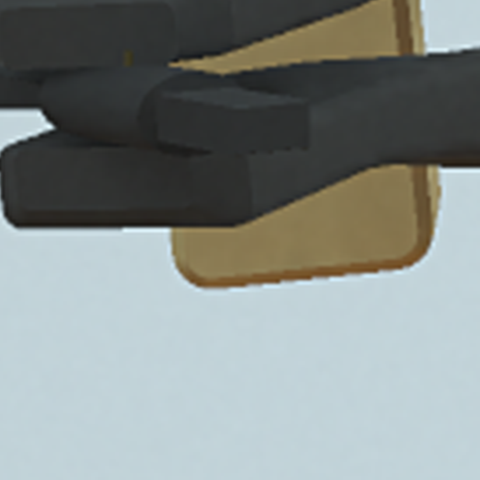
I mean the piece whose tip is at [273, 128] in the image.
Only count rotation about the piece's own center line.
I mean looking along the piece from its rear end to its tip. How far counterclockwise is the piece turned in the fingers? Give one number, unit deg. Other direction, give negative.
5.5

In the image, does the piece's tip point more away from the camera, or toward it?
toward

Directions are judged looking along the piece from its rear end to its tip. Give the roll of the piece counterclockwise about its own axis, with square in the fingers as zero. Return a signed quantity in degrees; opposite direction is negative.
5.5
